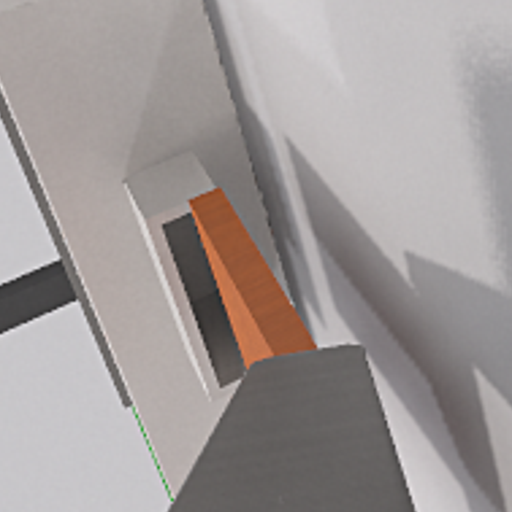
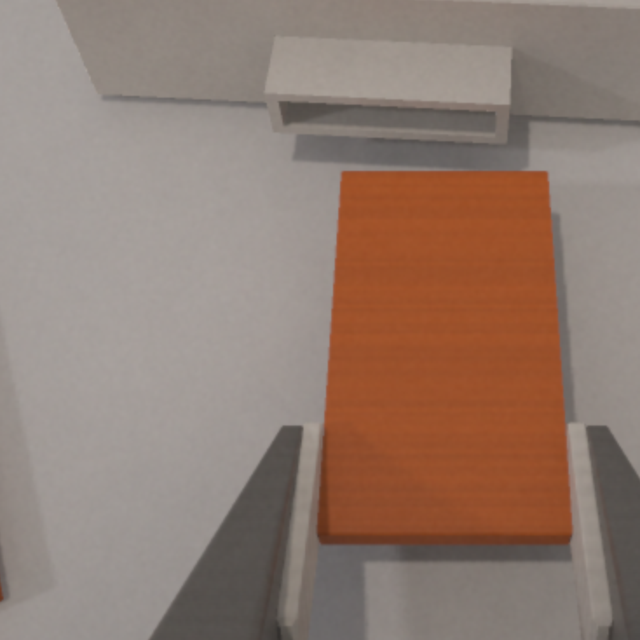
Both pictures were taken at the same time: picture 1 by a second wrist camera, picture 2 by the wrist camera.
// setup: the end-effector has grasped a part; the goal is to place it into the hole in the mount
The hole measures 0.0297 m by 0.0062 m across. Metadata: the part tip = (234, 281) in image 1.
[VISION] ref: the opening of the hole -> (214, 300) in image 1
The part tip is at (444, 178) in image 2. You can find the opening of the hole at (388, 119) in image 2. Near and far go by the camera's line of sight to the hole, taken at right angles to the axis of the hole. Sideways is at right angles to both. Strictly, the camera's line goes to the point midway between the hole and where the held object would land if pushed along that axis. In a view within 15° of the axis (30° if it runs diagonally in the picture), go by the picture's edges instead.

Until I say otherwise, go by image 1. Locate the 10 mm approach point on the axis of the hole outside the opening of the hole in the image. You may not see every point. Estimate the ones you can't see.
(240, 347)
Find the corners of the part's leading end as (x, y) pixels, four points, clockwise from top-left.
(187, 199), (219, 185), (276, 357), (247, 370)
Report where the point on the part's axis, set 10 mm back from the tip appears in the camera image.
(259, 328)
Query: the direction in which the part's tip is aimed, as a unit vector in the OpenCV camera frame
[-0.37, -0.40, 0.84]
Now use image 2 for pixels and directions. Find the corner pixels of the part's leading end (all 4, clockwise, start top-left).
(341, 170), (548, 170), (545, 186), (343, 186)
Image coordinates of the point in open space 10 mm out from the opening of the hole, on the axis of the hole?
(381, 181)
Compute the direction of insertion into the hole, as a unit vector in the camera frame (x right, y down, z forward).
[0.06, -0.81, 0.58]
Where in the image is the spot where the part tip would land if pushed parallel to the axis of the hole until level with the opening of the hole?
(448, 130)
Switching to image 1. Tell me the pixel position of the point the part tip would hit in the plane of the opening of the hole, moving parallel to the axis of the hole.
(213, 247)
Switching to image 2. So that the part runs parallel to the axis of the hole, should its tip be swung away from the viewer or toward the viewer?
toward
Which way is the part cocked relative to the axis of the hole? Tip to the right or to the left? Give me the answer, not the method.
left
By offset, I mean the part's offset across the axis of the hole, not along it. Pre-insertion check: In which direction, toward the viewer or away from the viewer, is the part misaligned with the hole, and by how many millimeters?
Away from the viewer, 1.6 mm
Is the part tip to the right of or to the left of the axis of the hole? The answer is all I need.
right
